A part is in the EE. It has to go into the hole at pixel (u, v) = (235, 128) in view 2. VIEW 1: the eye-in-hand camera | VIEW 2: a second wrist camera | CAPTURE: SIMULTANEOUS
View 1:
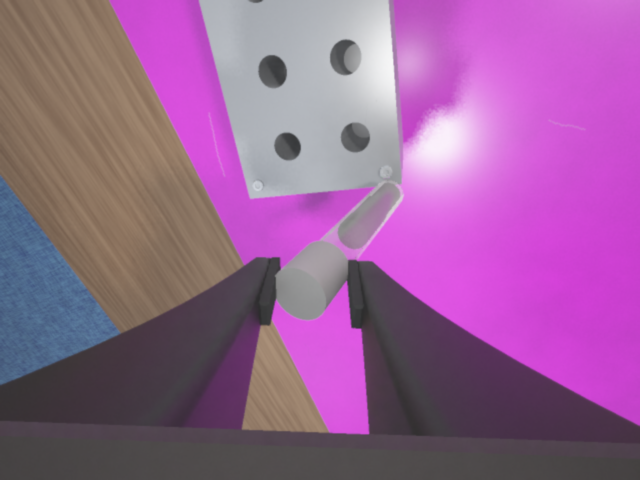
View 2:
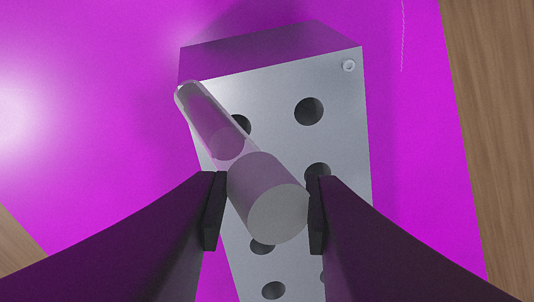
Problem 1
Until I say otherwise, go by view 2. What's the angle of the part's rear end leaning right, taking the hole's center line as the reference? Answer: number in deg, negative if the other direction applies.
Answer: 13
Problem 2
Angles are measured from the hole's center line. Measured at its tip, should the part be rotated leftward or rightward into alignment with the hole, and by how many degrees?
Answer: Rightward, 13°
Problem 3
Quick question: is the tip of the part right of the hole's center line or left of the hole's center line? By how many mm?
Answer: 13.2 mm left
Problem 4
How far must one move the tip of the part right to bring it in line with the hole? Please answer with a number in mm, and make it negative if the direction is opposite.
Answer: 13.2
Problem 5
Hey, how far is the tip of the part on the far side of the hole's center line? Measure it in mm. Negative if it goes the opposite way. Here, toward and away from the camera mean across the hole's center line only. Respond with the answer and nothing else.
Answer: -18.1
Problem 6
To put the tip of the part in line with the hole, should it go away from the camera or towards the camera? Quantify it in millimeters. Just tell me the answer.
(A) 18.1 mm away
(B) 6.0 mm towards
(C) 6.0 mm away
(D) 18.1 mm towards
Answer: A
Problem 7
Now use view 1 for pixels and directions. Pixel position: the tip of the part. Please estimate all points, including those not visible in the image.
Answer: (389, 193)
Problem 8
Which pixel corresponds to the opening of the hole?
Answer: (355, 137)
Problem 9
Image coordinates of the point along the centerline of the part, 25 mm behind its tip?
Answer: (367, 217)
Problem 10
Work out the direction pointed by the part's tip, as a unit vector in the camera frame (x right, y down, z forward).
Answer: [0.43, -0.40, 0.81]
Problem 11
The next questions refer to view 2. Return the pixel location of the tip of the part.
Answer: (189, 94)
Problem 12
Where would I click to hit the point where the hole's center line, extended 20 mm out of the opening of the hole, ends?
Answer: (242, 153)
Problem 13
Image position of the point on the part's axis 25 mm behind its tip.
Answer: (211, 123)
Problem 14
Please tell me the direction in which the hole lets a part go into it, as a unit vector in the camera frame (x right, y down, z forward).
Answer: [-0.18, -0.44, 0.88]
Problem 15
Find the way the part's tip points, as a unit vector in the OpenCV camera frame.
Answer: [-0.39, -0.41, 0.82]
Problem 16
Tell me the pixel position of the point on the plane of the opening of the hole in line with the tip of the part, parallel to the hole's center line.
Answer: (189, 84)
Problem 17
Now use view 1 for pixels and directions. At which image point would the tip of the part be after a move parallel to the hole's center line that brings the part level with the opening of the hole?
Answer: (391, 184)
